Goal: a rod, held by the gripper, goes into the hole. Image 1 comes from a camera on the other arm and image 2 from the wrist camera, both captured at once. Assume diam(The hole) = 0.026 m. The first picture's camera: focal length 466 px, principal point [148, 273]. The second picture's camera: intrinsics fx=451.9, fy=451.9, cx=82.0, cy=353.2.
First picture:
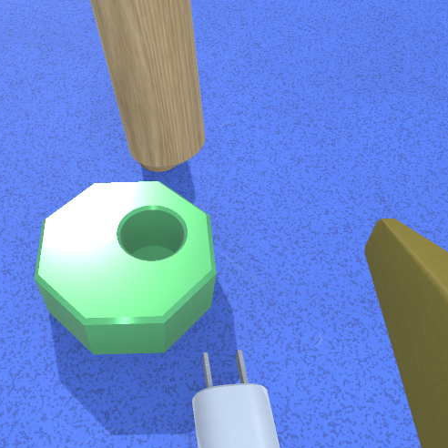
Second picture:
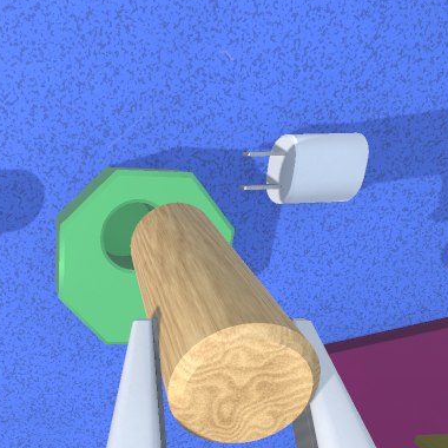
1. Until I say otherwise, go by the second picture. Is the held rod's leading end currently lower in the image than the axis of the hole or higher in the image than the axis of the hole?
higher
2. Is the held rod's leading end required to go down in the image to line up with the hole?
yes
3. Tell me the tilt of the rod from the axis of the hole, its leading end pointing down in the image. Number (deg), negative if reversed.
-8
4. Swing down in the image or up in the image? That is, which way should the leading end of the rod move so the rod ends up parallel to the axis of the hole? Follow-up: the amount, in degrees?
down, 8°
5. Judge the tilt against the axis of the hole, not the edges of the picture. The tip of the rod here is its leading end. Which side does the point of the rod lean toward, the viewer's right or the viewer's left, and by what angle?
The viewer's right, 6°
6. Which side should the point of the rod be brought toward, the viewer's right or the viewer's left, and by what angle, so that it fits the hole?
The viewer's left, 6°
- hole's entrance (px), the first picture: [152, 232]
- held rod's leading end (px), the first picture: [167, 147]
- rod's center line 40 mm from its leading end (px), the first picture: [144, 18]
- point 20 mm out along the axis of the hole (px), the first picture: [150, 198]
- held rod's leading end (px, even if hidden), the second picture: [171, 243]
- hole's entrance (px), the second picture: [136, 237]
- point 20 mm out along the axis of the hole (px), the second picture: [148, 247]
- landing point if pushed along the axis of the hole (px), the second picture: [138, 221]
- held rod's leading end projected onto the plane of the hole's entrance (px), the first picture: [167, 232]
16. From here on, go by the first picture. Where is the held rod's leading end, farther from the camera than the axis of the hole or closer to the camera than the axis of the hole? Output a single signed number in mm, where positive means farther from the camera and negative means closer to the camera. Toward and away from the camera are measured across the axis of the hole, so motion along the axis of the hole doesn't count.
-0.2
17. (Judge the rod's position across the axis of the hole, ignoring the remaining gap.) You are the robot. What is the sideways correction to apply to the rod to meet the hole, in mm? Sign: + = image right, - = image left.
-6.2 mm
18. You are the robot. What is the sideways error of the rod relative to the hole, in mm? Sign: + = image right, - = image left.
+6.2 mm
